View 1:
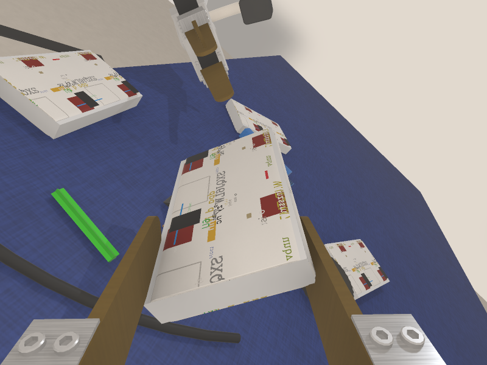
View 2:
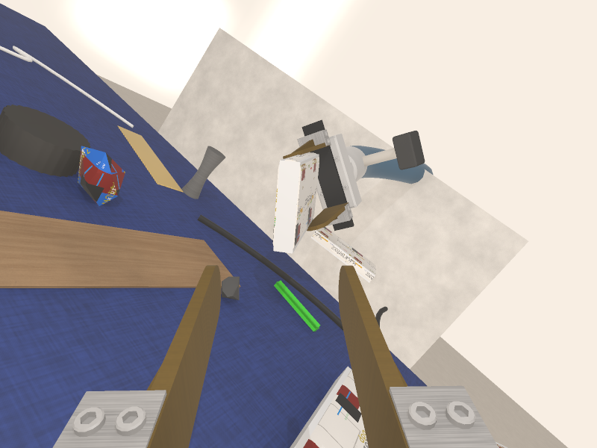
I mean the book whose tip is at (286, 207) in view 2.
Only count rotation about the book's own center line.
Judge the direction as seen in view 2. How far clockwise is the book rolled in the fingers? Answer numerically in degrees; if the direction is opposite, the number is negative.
23.2

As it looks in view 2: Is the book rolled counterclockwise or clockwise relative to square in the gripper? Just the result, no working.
clockwise

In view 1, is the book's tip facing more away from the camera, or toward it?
away
